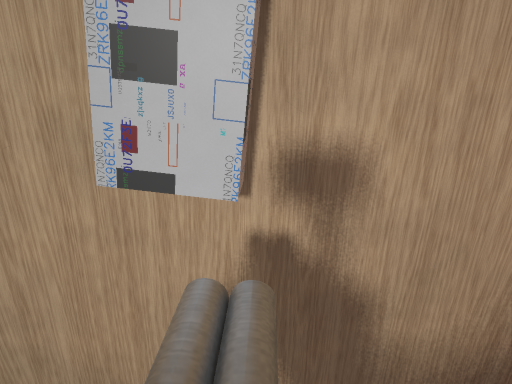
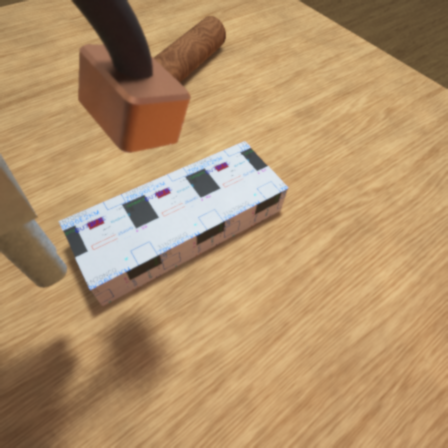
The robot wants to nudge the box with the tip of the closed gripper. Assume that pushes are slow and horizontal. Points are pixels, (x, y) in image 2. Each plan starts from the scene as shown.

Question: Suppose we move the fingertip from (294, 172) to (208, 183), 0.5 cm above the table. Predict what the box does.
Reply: It slides, and turns counterclockwise by about 15° (seen from above).

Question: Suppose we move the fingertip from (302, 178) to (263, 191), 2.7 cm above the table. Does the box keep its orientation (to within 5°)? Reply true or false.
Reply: true

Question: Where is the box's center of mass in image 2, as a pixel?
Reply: (180, 215)

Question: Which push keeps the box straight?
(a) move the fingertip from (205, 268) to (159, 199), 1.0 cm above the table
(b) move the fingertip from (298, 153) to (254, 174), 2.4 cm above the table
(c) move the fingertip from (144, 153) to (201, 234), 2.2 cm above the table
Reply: (b)

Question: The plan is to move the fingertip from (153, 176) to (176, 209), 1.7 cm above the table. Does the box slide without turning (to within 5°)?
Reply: Yes.

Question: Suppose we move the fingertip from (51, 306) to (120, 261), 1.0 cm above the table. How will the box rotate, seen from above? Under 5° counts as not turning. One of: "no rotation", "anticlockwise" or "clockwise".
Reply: no rotation

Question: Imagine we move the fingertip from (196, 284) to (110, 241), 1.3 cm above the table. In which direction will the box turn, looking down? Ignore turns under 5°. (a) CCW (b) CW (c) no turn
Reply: b

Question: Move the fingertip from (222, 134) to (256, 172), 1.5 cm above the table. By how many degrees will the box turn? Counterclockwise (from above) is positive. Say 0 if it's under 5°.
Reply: -17

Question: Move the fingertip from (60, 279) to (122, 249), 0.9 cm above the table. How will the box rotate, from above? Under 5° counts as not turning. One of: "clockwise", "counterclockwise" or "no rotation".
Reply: no rotation

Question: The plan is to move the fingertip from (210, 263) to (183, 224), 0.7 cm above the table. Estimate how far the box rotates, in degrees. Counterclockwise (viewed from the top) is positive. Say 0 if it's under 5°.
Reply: 0

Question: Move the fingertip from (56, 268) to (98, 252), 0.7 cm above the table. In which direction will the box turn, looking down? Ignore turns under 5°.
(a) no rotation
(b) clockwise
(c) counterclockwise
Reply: a
